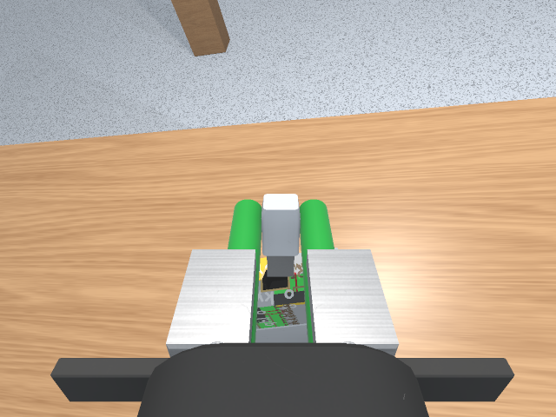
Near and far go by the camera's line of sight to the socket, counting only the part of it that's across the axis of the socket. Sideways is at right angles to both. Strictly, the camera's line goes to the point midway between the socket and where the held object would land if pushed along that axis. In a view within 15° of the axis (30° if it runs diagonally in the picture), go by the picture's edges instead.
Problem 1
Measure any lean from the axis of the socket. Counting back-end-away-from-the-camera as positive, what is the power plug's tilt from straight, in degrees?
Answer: 12 degrees
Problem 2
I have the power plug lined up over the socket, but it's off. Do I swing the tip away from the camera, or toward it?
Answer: Away from the camera.
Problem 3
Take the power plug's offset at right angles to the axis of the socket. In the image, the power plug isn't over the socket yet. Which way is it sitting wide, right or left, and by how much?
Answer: Right, 4.9 mm
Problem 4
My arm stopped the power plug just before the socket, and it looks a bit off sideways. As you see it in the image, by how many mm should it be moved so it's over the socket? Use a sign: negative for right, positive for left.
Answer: +4.9 mm
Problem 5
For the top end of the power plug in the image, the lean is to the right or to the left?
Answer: right
